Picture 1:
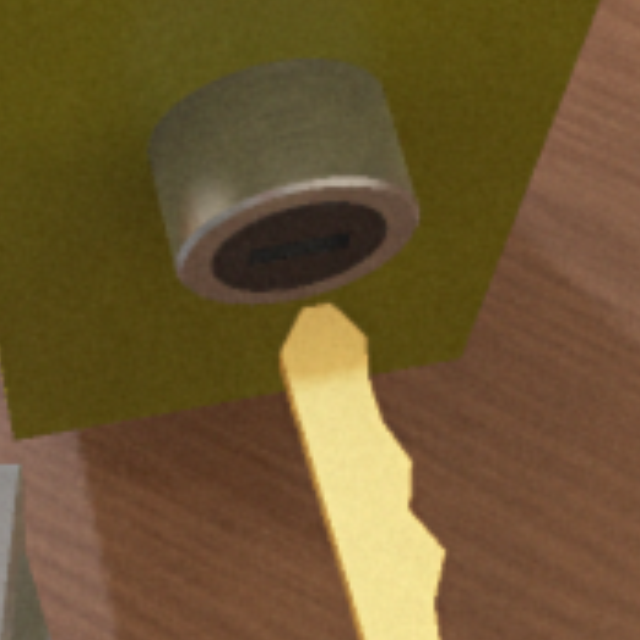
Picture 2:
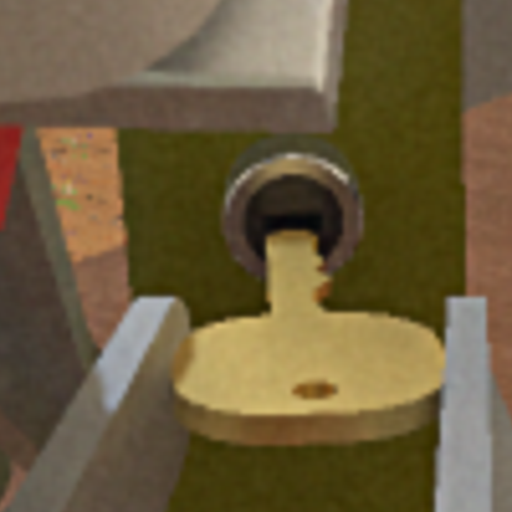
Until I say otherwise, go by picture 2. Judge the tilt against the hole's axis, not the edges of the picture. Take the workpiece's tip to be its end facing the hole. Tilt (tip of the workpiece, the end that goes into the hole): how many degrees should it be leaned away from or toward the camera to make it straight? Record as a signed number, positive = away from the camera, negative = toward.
-3°

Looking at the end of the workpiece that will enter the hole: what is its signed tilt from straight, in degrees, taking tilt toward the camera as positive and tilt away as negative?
-3°

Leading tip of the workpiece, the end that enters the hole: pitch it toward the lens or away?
Toward the lens
